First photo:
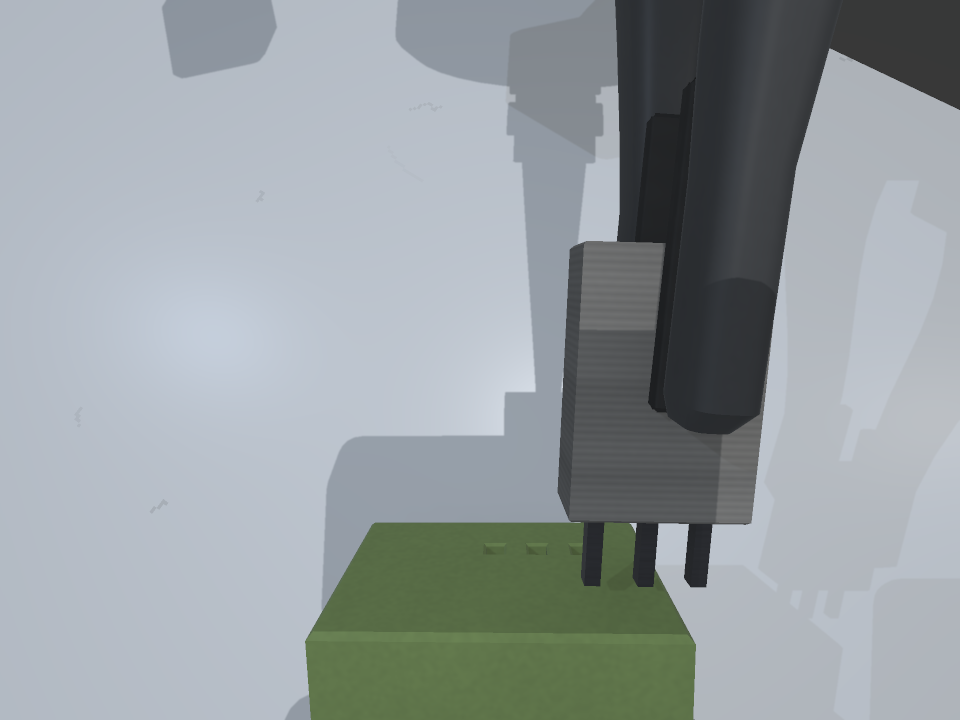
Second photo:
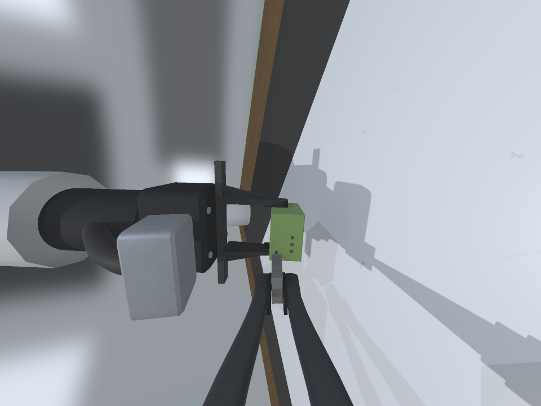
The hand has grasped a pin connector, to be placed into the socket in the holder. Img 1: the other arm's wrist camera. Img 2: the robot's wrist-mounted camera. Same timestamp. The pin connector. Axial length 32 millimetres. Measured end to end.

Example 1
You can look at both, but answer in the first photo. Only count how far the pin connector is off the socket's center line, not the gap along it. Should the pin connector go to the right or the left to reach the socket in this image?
The left
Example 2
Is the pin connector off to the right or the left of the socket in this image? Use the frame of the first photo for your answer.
The right
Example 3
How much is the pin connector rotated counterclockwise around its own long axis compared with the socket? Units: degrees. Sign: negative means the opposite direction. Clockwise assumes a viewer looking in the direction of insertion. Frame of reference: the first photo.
3.7
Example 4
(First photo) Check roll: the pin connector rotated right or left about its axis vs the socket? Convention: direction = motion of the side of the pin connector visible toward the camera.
Right
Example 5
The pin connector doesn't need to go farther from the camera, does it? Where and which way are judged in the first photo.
Yes, it does.
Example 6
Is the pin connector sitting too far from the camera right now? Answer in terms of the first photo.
No
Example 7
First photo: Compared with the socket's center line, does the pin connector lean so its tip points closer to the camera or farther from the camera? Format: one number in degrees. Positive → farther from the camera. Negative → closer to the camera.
0.2
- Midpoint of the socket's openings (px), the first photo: (537, 548)
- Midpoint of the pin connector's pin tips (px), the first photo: (642, 582)
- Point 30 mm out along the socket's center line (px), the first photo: (535, 294)
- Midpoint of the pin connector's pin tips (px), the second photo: (276, 258)
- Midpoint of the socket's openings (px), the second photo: (292, 244)
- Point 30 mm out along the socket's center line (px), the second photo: (298, 269)
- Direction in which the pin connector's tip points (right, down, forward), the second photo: [-0.01, -0.23, 0.97]
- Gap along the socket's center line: 2.3 mm
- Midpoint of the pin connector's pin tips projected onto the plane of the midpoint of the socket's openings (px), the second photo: (276, 256)
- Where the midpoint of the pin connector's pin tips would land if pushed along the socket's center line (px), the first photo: (642, 604)
